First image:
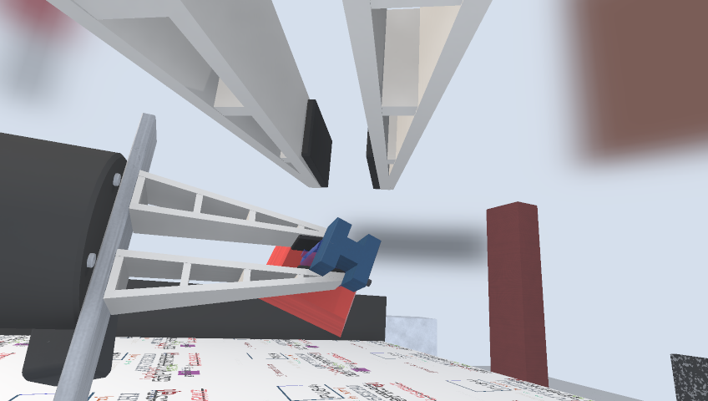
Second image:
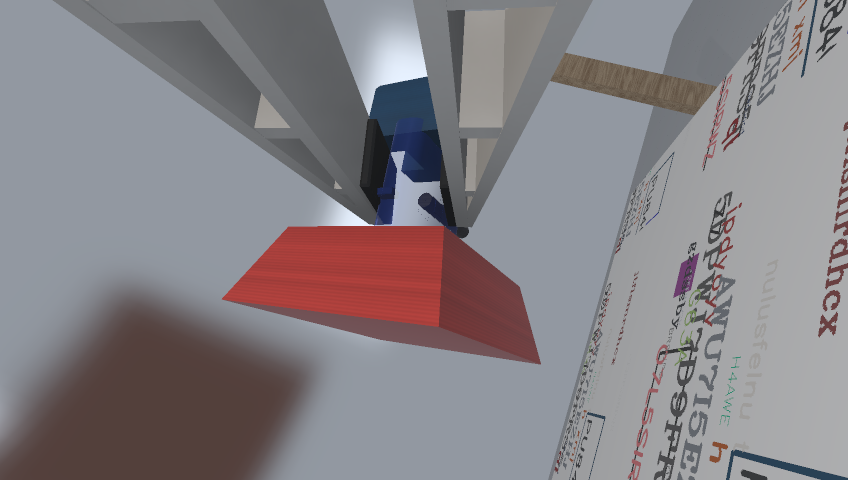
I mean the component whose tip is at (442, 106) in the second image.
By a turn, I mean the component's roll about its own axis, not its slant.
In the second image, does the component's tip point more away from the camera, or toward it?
away
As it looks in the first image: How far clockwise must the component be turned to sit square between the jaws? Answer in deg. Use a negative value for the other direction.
-22
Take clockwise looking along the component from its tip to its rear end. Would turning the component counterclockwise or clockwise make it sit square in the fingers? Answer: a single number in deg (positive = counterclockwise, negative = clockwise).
22
